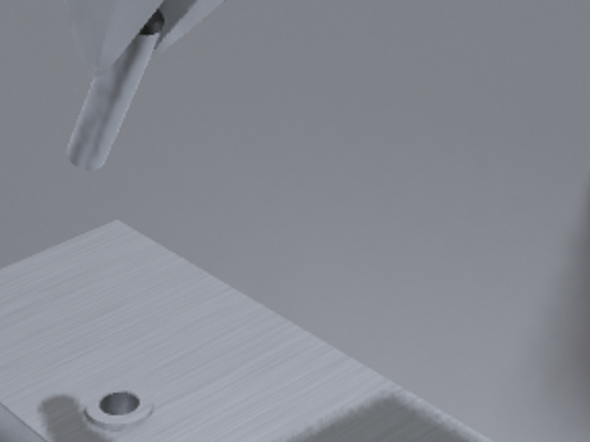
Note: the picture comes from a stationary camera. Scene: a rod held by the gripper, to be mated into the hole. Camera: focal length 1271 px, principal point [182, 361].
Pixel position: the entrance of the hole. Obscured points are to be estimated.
[118, 402]
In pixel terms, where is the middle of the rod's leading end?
[85, 157]
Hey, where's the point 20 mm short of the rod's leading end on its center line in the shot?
[113, 87]
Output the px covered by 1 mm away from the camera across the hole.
3.2
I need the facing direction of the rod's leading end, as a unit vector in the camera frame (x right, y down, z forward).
[-0.29, 0.43, 0.85]
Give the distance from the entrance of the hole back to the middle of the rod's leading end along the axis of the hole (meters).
0.0477
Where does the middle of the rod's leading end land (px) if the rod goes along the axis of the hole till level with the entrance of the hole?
[105, 377]
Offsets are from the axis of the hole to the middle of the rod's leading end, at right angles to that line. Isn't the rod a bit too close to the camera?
No
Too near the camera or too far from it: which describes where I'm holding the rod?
Too far from it.
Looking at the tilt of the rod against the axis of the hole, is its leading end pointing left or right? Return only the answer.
left
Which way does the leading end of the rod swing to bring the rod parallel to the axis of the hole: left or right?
right
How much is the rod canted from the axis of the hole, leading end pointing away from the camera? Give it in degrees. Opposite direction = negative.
29.7
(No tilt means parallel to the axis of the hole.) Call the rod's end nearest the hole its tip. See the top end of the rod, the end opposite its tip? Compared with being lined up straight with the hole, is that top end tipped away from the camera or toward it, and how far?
Toward the camera, 29.7 degrees.
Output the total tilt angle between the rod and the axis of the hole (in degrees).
33.6
